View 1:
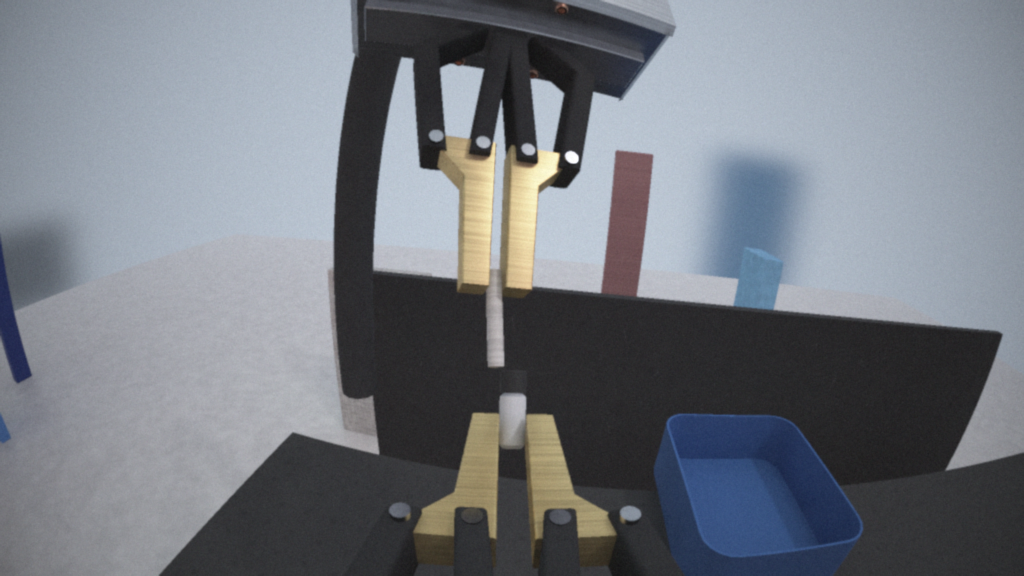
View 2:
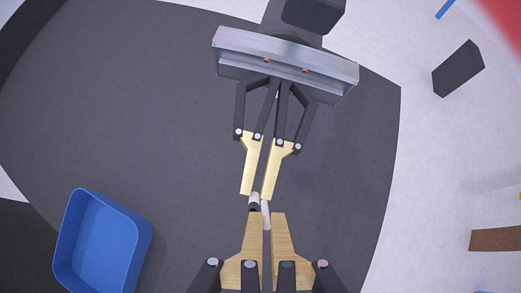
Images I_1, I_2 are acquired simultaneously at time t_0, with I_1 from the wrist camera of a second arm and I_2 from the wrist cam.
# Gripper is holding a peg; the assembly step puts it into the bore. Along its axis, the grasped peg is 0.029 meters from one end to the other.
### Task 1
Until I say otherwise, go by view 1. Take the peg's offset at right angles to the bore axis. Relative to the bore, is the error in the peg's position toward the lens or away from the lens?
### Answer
Toward the lens

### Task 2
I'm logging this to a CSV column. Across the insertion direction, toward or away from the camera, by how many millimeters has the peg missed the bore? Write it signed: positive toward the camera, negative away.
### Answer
9.5

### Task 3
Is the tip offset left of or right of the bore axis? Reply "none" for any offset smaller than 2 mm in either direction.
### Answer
Left

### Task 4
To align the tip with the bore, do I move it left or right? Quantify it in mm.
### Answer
Right, 5.3 mm

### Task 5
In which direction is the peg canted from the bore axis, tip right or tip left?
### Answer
Right

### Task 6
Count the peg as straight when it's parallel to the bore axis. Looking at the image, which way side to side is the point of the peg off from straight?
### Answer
Right

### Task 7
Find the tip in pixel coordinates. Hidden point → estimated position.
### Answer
[496, 366]

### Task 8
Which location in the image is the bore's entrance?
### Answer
[513, 371]

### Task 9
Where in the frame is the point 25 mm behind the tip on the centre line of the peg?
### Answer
[493, 283]

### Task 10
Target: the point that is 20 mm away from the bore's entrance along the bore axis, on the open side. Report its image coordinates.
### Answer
[515, 308]

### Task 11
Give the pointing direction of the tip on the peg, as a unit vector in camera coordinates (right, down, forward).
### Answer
[0.04, 0.96, -0.28]

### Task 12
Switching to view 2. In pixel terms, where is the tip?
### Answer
[264, 201]

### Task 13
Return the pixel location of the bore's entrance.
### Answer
[253, 211]

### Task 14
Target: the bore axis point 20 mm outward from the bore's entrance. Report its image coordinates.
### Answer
[251, 228]

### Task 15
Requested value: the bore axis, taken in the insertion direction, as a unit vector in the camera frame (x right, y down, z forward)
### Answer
[0.01, -0.26, 0.97]

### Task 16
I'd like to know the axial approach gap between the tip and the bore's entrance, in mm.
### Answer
0.3 mm

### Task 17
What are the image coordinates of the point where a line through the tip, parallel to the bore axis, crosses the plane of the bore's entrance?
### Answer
[264, 201]

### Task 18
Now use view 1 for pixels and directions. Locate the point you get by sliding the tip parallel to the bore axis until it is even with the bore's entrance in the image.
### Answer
[496, 367]

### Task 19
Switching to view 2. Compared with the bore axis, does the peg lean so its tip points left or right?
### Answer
Left

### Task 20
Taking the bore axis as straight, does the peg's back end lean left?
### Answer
No
